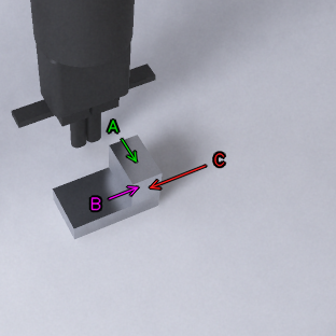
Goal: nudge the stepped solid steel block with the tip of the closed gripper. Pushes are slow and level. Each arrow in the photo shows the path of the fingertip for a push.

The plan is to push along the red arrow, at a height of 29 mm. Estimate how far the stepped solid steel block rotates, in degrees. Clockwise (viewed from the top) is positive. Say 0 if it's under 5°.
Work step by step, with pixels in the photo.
The push goes from (205, 165) to (150, 187).
In the photo, it goes mostly left.
The center of mass is at (116, 187). Projected to the push's height, it's at (116, 177).
The push's line passes below the center of mass.
Pushing left, below the center of mass, turns it clockwise.
Answer: 21
